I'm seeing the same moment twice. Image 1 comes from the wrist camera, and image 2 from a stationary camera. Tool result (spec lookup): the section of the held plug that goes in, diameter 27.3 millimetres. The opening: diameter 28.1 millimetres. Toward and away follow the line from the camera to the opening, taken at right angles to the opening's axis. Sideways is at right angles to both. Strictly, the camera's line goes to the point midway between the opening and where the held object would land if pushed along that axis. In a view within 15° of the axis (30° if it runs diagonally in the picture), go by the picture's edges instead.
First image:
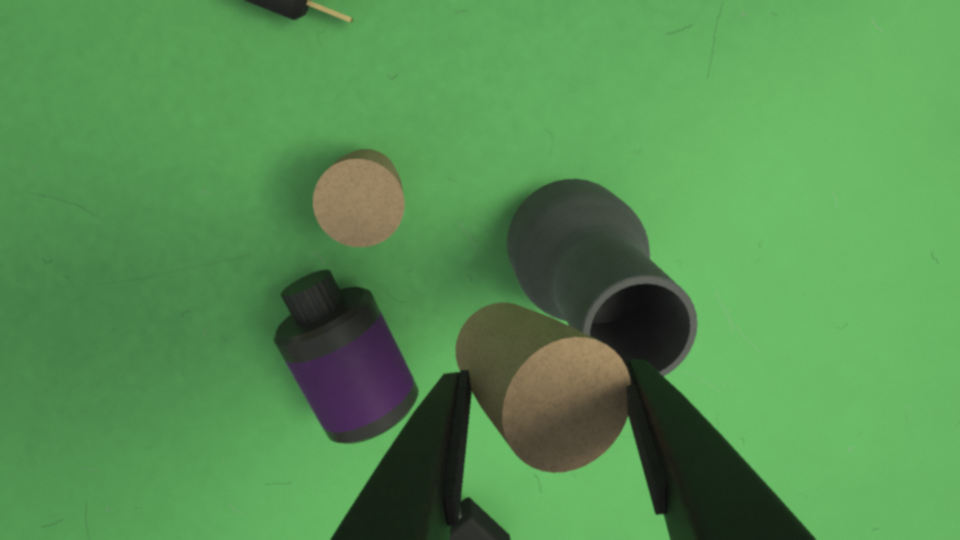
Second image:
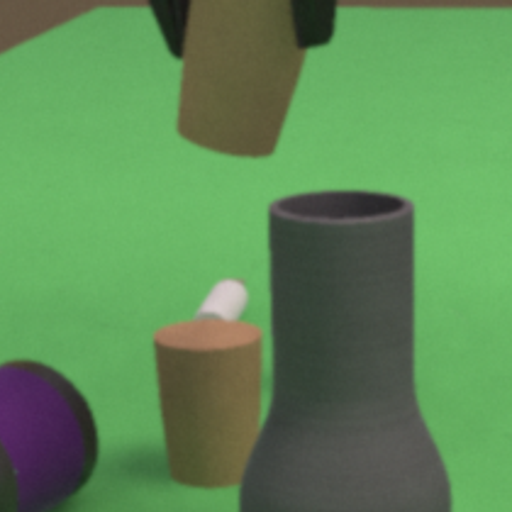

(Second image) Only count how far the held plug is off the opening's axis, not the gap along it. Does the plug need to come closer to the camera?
Yes.
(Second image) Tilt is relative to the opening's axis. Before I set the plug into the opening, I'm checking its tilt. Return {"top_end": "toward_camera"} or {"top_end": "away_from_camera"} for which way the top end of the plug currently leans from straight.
{"top_end": "toward_camera"}
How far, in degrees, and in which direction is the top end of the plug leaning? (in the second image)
14° to the right
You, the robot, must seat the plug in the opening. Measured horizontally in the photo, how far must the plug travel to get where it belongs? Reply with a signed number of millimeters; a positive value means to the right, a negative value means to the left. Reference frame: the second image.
+25.8 mm
